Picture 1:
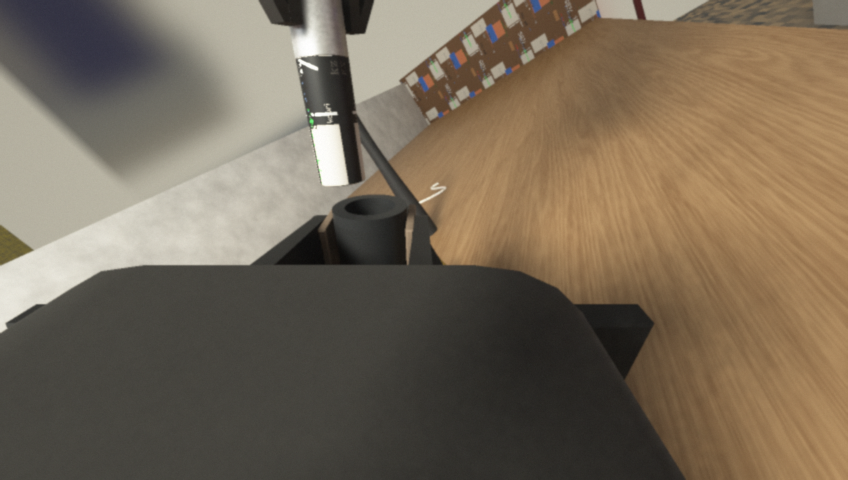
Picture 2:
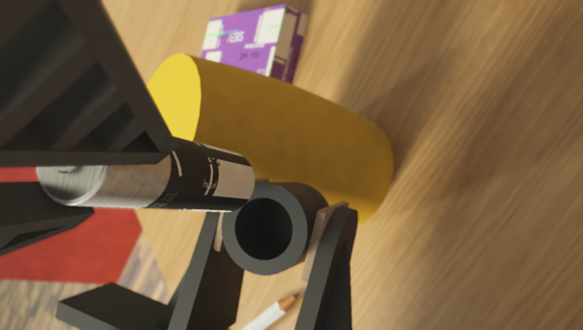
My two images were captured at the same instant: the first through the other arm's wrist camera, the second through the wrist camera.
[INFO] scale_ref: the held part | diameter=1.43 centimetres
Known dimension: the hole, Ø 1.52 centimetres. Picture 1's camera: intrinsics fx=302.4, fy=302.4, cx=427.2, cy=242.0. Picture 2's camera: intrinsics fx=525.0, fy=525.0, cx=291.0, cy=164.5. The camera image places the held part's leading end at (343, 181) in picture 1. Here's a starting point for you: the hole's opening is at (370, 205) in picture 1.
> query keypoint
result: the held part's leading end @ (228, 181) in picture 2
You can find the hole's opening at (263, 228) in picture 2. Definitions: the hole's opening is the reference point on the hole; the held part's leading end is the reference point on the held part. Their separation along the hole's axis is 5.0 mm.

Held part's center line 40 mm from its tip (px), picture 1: (318, 34)
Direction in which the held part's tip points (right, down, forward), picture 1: [0.05, 0.92, 0.40]
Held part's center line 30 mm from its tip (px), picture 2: (151, 169)
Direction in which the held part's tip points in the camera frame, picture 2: [0.36, 0.10, 0.93]
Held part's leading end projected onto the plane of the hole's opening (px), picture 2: (237, 181)
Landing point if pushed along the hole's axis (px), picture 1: (345, 196)
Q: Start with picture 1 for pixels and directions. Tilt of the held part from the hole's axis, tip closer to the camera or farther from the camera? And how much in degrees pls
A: Closer, 4°
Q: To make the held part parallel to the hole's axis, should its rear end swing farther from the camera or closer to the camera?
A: Closer
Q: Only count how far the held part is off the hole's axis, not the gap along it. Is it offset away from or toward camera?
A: Away
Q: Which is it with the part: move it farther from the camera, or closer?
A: Move it closer to the camera, 11.2 mm.
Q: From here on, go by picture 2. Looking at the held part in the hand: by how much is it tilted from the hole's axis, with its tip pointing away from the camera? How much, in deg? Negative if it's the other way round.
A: -1
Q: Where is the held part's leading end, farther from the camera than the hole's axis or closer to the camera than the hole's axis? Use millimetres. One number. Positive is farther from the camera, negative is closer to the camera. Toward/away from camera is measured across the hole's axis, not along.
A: +5.7
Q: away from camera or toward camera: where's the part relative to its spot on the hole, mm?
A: away from camera, 5.7 mm
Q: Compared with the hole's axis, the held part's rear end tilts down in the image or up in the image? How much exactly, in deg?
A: Up, 4°
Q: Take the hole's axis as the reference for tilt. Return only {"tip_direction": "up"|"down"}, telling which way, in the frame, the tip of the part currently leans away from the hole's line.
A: {"tip_direction": "down"}
